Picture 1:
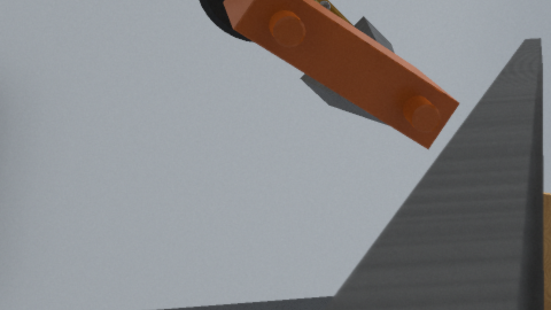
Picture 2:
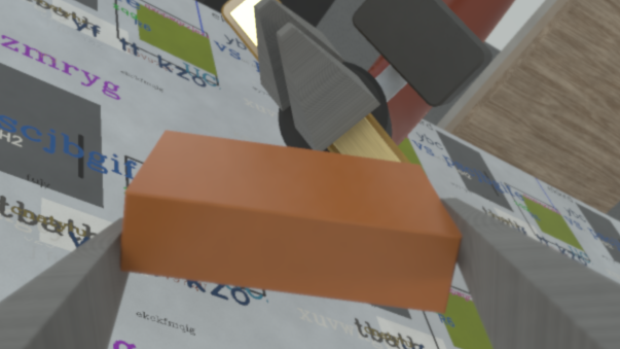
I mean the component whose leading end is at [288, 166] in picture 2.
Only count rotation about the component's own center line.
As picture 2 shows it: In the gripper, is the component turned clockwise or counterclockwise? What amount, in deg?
clockwise, 11.3°
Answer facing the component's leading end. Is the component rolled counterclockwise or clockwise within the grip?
counterclockwise
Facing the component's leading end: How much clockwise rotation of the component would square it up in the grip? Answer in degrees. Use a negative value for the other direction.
11.3
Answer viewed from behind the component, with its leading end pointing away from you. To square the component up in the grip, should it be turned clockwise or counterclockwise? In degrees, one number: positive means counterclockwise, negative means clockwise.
11.3
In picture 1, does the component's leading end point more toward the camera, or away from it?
toward
